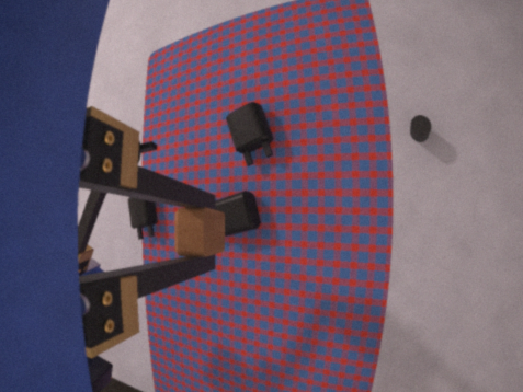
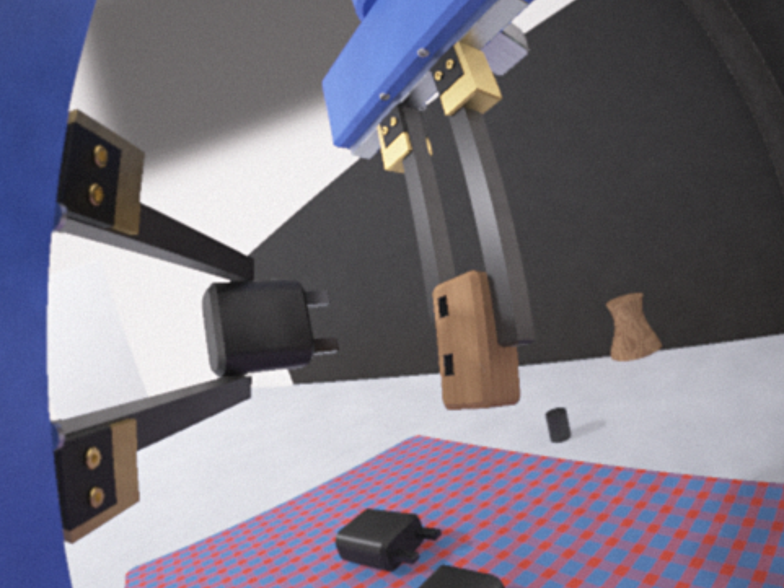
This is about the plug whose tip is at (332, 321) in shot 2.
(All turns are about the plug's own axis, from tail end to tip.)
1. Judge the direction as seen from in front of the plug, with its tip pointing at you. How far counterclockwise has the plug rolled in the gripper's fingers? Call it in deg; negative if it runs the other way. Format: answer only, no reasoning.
-15
